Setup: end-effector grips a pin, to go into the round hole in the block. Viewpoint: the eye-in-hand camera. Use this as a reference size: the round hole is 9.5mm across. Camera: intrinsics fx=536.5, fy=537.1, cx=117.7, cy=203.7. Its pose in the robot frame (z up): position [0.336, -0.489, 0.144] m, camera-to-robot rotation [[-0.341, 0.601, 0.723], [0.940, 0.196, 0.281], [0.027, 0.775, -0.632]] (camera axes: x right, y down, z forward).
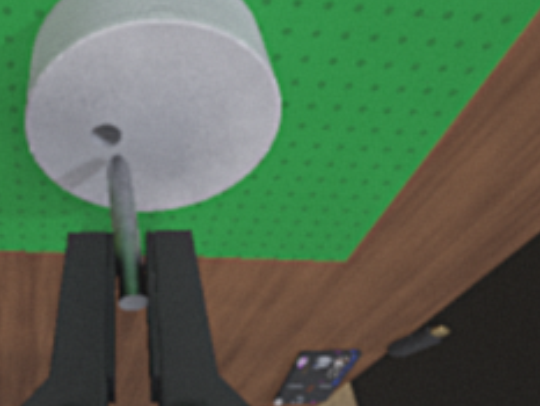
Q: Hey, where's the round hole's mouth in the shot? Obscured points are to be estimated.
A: [106, 136]
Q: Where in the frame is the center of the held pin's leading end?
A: [117, 160]
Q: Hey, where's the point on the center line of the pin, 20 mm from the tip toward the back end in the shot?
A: [123, 211]
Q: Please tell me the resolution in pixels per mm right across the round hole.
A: 3.4
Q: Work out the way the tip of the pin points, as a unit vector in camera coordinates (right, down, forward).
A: [-0.08, -0.77, 0.64]
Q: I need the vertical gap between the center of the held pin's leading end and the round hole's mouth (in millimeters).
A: 3.2
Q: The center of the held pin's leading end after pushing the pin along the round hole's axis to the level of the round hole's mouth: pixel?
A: [116, 152]
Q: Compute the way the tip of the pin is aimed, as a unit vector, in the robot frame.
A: [0.03, -0.05, -1.00]
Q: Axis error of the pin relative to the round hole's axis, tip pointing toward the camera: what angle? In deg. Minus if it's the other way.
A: 0
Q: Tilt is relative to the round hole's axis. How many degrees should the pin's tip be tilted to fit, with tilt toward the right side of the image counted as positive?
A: 3°
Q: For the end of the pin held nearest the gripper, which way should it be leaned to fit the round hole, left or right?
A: left
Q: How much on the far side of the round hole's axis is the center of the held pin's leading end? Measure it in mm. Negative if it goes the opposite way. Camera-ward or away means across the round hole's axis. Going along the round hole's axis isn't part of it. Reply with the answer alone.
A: 6.8
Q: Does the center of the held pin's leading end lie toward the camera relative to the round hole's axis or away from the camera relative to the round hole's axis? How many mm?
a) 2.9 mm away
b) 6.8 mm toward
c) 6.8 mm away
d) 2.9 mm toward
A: c
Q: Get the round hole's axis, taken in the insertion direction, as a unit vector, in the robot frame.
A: [0.00, 0.00, -1.00]
